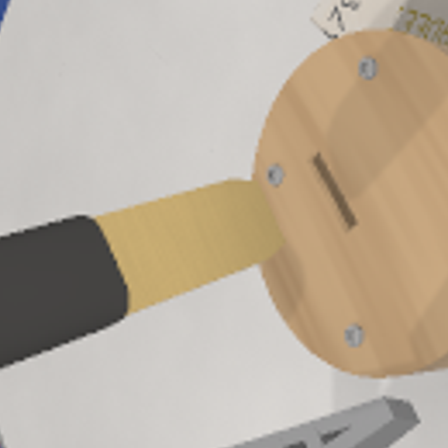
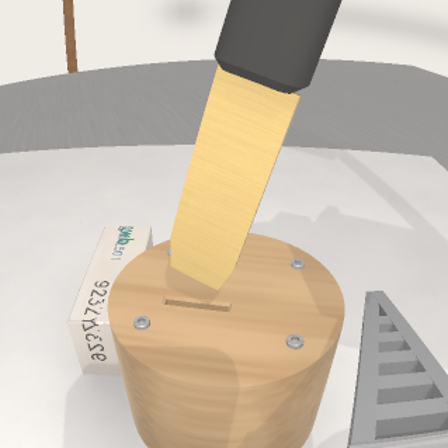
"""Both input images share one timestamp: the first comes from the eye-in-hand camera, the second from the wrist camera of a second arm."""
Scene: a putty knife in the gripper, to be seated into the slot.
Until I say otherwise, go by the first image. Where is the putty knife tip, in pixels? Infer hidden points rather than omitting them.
[270, 212]

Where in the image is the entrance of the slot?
[331, 190]

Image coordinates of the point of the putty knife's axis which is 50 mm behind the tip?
[97, 270]

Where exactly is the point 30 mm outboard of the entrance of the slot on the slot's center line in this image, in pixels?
[228, 183]

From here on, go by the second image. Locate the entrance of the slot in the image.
[196, 303]

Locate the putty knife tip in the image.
[194, 277]

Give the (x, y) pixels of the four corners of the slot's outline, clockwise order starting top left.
[166, 296], [228, 304], [227, 309], [164, 302]

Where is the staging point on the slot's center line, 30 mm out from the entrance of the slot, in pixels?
[193, 206]

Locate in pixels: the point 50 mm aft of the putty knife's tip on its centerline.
[259, 77]

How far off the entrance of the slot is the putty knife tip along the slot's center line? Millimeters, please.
13.9 mm

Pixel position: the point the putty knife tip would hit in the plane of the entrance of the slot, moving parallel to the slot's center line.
[196, 319]

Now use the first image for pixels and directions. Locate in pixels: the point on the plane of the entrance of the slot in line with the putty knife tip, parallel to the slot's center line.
[316, 214]

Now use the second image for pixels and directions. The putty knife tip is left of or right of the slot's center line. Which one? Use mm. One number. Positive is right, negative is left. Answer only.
-0.2

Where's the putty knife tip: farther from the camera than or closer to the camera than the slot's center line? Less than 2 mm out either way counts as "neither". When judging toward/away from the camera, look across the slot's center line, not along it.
closer

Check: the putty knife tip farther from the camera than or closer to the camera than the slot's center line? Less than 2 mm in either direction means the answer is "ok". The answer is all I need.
closer

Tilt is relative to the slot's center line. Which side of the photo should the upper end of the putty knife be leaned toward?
The left.

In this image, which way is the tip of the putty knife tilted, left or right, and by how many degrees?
Left, 15 degrees

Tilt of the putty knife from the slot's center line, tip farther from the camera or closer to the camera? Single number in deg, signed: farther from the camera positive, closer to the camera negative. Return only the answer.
+3

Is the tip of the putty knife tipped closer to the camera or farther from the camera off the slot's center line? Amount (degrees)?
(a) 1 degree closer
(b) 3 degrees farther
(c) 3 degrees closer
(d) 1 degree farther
b

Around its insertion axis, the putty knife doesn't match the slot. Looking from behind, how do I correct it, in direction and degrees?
Counter-clockwise by 14°

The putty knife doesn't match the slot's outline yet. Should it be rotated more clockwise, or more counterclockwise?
It should be rotated more counterclockwise.

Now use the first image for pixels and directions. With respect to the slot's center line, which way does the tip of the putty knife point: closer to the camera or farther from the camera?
farther

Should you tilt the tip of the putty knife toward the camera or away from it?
toward
